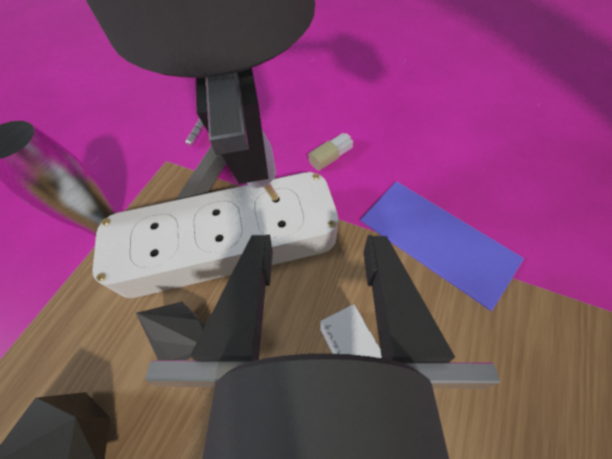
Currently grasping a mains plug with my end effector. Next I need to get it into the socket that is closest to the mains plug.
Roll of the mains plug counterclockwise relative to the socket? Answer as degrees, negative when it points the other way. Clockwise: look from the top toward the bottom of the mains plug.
-3
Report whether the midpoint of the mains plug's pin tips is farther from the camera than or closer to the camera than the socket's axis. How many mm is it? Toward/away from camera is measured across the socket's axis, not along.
Farther, 4 mm
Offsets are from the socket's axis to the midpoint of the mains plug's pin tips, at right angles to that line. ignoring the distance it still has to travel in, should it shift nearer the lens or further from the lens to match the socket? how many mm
nearer the lens, 4 mm
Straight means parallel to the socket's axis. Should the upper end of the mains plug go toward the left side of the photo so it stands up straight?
No
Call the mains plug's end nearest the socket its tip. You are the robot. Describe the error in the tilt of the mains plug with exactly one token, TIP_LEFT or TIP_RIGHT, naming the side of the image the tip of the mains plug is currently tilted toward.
TIP_RIGHT
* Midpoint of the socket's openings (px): (278, 211)
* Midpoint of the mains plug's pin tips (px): (272, 184)
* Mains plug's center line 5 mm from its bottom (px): (269, 179)
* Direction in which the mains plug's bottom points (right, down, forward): [0.28, 0.45, 0.85]
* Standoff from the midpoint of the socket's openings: 23 mm
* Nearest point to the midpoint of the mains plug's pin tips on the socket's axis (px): (274, 189)
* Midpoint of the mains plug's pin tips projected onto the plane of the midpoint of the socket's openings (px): (277, 206)
